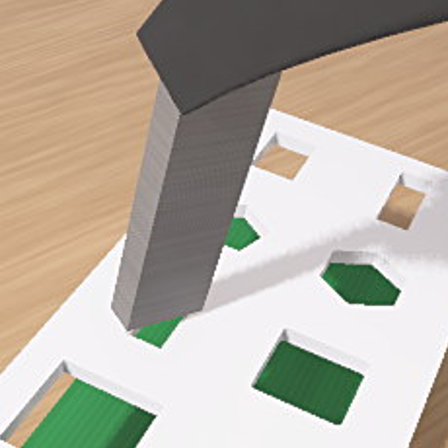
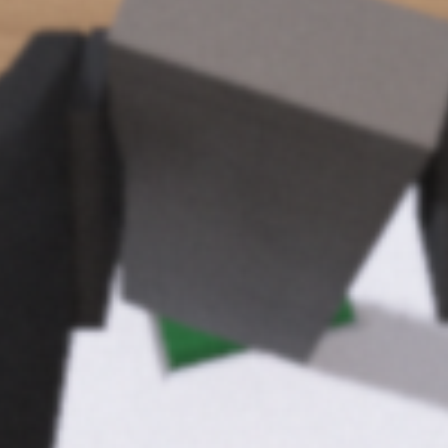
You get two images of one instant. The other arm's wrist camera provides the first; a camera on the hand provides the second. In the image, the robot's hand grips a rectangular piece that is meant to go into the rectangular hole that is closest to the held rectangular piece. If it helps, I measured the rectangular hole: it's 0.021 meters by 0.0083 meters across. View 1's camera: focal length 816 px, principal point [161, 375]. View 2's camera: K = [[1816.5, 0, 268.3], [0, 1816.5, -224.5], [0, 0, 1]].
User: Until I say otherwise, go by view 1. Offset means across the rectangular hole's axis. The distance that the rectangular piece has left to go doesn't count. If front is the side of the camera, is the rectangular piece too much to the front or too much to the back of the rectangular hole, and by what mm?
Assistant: Too much to the front, 2.4 mm.

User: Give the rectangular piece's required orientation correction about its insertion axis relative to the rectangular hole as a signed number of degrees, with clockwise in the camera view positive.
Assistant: -33°

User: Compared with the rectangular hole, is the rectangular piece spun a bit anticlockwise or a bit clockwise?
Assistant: clockwise

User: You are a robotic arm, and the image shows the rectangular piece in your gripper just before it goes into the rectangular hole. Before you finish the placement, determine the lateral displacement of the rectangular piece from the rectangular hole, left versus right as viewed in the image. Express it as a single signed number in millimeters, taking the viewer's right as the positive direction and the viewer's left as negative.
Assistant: -2.2 mm

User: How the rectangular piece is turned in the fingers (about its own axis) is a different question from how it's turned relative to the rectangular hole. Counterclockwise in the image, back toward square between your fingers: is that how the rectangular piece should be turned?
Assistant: Yes

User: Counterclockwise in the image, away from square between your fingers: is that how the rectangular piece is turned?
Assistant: No

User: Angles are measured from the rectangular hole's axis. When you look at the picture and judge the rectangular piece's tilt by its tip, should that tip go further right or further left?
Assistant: The tip should go further right.

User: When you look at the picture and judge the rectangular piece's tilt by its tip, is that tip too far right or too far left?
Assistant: The tip is too far left.
